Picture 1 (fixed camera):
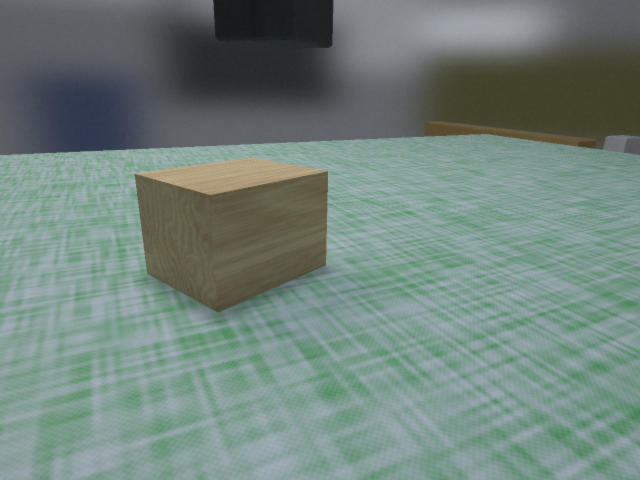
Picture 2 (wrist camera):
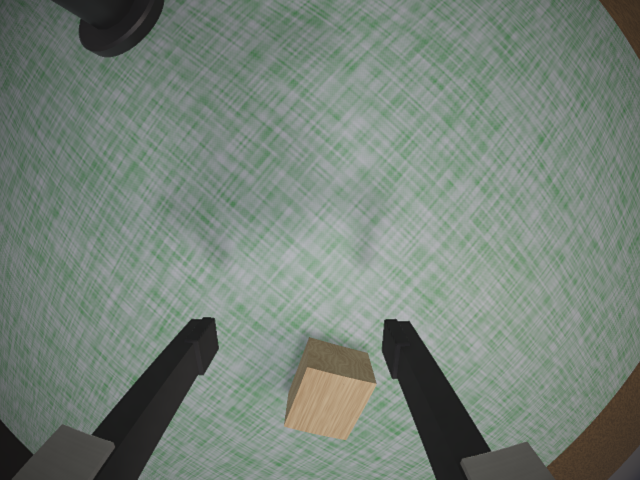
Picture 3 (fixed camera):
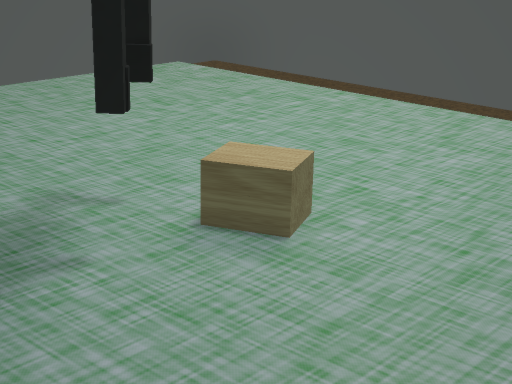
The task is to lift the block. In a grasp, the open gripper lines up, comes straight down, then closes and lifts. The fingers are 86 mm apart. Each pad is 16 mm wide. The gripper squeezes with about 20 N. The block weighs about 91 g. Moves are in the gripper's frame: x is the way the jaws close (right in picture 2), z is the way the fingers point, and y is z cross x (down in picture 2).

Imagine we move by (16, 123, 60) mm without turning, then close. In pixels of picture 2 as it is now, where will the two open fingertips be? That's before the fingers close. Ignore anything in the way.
(275, 425) and (374, 424)

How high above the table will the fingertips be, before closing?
29 mm

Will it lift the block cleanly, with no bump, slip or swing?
No.
